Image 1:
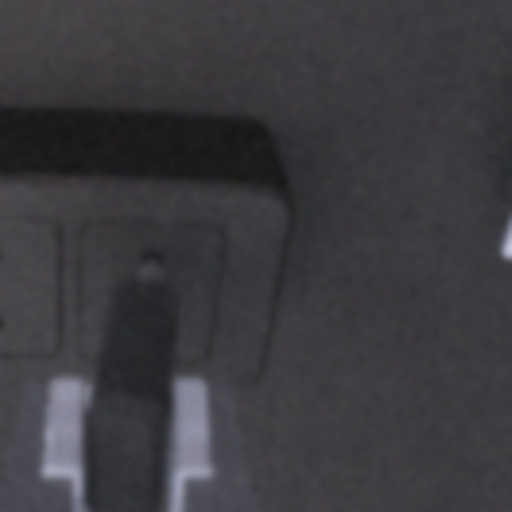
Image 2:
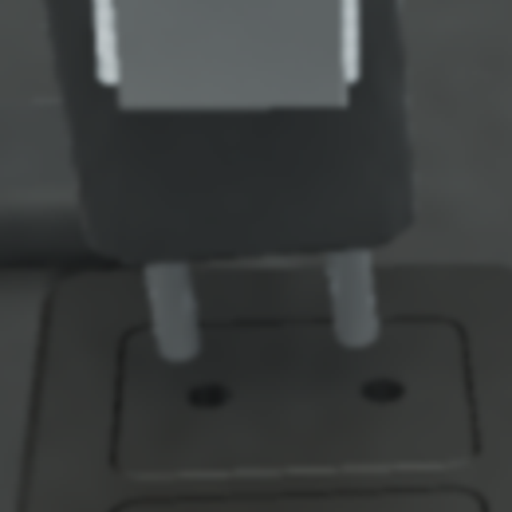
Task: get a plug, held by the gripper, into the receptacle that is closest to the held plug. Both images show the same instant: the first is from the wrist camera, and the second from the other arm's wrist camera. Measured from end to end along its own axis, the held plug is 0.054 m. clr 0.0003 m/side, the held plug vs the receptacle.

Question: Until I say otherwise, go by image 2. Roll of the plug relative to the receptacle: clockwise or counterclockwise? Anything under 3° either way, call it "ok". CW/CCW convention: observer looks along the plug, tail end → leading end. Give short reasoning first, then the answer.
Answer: Across its leading end, its midline runs from (161, 353) to (375, 336)
Matched to the receptacle, that would run from (161, 352) to (376, 338)
So it's rolled about 1° counterclockwise
So: ok

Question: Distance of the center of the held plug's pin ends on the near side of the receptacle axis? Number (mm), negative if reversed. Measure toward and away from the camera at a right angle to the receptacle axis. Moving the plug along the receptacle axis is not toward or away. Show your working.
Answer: Image 2: leading end at (269, 345), receptacle at (296, 393)
Image 1: leading end at (148, 304), receptacle at (148, 295)
Let g be the gap along the axis, d the offset away from image 2's camera, and s the offset to the right in image 2
s ≈ -2.6 mm
In image 2 it looks 5.4 mm out along the axis: 0.84 g + 0.54 d = 5.4
In image 1 it looks 0.0 mm across the axis (right is positive): 1.0 d - 0.07 s = 0.0
Solving: g = 6.5 mm, d = -0.2 mm
So: 0.2

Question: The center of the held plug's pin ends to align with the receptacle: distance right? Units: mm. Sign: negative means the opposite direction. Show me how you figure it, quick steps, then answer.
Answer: Leading end at (269, 345), receptacle at (296, 393)
Gap along the axis ≈ 6.5 mm
Pushed straight in, it lands at (272, 395)
Its miss has a component of 23.9 px left
Scale that way ≈ 9.16 px/mm
Offset = 23.9 / 9.16 = 2.6 mm
So: 2.6

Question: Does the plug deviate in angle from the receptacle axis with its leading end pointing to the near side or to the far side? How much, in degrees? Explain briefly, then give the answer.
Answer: If it were straight, the plug would be seen about 58° from end-on
It's seen about 53° from end-on
Its tail end leans 58 - 53 = 5° to the near side, so its leading end points to the far side
So: Far side, 5°
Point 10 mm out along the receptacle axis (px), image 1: (149, 323)
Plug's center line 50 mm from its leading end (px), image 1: (125, 463)
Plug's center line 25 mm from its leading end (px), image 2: (244, 152)
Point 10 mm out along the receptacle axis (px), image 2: (291, 316)
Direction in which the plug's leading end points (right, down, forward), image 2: [-0.05, 0.73, 0.68]
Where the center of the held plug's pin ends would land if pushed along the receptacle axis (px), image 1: (148, 286)
